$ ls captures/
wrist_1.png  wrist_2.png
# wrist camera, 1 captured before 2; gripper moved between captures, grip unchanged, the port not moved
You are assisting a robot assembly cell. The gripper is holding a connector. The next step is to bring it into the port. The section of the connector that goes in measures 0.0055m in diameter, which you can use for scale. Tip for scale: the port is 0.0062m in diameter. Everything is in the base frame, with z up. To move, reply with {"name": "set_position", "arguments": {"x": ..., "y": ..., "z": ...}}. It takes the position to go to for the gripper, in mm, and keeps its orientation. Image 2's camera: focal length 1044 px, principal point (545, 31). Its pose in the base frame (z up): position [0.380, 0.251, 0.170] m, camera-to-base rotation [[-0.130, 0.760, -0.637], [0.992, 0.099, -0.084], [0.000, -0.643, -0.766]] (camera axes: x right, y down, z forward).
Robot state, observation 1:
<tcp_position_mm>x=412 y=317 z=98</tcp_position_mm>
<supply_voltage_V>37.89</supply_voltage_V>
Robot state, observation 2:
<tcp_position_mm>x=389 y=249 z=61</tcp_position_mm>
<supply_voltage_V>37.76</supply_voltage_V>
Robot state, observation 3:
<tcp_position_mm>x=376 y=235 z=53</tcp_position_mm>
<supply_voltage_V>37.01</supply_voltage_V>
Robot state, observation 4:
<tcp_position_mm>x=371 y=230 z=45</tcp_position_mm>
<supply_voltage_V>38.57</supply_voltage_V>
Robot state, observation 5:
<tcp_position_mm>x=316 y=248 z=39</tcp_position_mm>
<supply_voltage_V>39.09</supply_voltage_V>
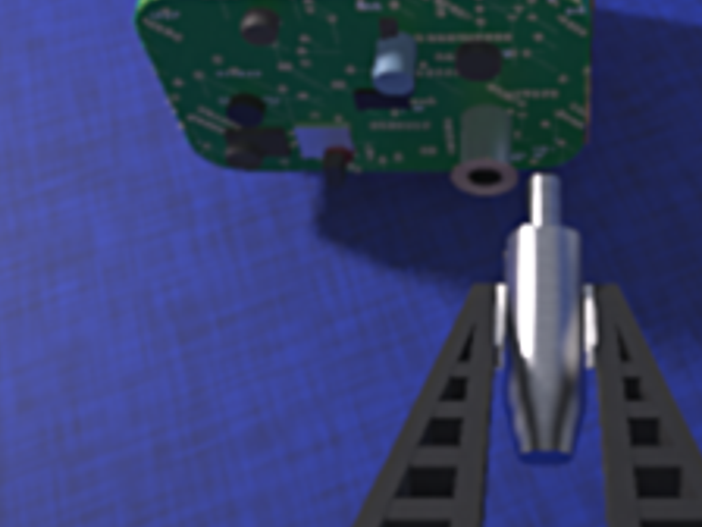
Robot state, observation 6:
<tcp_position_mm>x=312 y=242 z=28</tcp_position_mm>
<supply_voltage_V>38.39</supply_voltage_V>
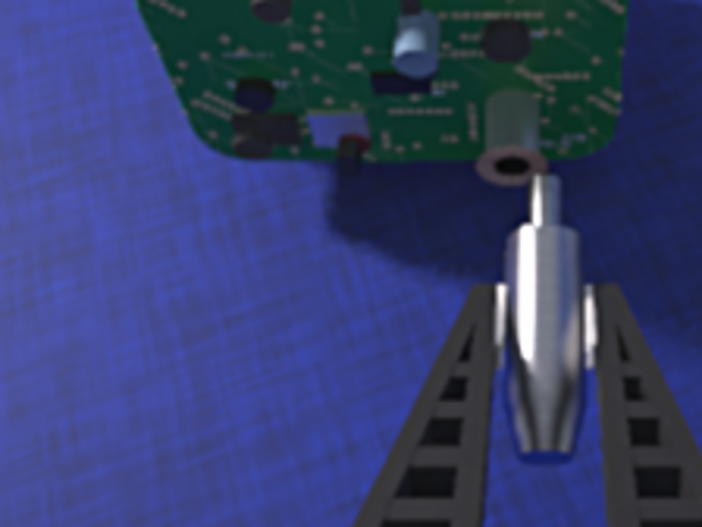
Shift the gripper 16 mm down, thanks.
{"name": "set_position", "arguments": {"x": 312, "y": 242, "z": 12}}
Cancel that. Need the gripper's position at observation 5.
x=316 y=248 z=39
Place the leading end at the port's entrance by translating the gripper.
{"name": "set_position", "arguments": {"x": 310, "y": 236, "z": 28}}
